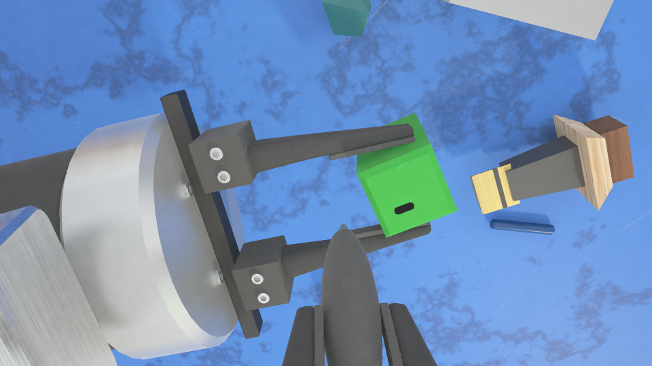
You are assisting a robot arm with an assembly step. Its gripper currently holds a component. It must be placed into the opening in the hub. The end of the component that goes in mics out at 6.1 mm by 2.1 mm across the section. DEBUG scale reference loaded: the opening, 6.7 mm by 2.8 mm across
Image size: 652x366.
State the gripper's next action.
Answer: Tilt the component's rear end 5.0 degrees to the left, pivoting on its tip. Twist it 41.4 degrees clockwise, as seen from its rear end. Move the component 20.6 mm to the right and 2.7 mm nearer to the camera. Then slide it straight in.
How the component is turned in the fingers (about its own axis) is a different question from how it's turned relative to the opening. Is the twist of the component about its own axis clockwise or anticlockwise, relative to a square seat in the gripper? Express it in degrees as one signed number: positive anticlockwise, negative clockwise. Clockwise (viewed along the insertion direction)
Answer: -25.2
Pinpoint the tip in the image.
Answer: x=340, y=231
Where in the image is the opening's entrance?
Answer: x=404, y=208
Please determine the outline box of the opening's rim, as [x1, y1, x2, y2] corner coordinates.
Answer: [394, 202, 414, 214]
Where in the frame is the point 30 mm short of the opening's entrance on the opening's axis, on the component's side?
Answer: x=413, y=253
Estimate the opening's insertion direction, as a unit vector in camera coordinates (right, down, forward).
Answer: [0.07, -0.35, 0.93]
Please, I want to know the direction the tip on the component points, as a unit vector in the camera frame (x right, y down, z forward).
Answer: [-0.02, -0.34, 0.94]
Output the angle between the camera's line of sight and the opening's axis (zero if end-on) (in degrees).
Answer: 24.4
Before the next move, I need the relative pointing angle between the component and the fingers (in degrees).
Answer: 0.0
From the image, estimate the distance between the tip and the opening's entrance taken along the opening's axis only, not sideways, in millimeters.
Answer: 9.3
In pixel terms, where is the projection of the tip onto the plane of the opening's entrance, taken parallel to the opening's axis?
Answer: x=341, y=219
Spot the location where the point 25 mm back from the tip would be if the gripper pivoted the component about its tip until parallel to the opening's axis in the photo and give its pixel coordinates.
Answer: x=337, y=274
